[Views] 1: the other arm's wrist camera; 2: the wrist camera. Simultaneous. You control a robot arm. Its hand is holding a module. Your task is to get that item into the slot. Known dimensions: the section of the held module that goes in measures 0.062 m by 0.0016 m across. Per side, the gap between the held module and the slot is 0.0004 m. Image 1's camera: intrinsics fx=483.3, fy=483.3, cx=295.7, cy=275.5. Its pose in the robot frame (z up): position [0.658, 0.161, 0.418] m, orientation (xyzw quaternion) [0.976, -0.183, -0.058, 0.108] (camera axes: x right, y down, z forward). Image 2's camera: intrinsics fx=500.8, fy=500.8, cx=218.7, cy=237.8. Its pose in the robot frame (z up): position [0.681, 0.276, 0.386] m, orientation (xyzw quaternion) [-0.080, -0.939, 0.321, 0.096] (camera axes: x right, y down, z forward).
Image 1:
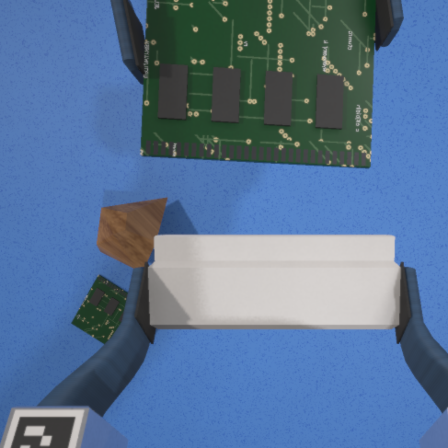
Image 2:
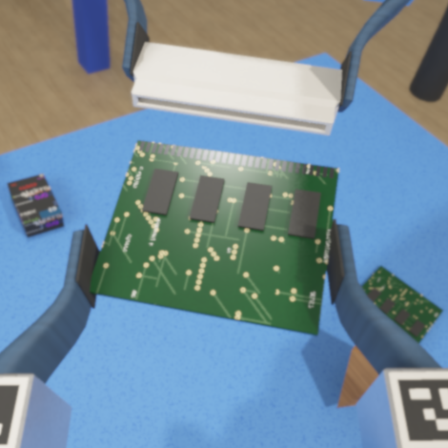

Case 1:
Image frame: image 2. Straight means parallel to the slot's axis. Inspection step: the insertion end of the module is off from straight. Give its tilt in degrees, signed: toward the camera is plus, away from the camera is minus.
9°

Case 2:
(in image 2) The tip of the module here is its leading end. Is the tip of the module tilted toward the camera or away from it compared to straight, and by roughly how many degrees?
Toward the camera, 9°

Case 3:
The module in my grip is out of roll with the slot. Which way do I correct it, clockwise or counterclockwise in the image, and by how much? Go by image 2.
Clockwise, by 4°.

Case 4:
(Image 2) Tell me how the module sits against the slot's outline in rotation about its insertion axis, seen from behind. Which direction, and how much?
Counterclockwise, 4 degrees

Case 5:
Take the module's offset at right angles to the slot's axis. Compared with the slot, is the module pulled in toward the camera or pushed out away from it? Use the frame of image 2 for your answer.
Pulled in

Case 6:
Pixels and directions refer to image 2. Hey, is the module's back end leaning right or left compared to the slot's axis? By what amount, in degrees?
1° left

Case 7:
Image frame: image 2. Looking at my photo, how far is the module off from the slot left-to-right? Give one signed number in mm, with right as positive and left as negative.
+4.2 mm

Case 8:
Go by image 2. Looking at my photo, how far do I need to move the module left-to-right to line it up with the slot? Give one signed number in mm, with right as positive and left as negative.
-4.2 mm

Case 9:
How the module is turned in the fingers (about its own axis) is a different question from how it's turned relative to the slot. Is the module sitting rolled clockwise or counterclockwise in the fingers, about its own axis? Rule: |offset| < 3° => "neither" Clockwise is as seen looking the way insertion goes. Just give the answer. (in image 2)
neither
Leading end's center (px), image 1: [257, 162]
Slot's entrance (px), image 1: [274, 235]
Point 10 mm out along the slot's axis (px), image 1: [274, 199]
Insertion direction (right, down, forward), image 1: [0.00, 0.99, 0.12]
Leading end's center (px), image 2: [235, 154]
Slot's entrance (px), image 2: [230, 114]
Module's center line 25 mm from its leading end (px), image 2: [218, 227]
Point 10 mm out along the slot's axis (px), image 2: [225, 136]
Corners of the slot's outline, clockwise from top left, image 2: [138, 98], [325, 125], [324, 131], [139, 103]
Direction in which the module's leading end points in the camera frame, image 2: [0.20, -0.89, 0.41]
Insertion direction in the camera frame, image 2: [0.17, -0.82, 0.54]
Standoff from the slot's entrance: 19.9 mm
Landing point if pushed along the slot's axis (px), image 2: [244, 109]
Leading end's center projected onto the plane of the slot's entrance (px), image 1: [258, 235]
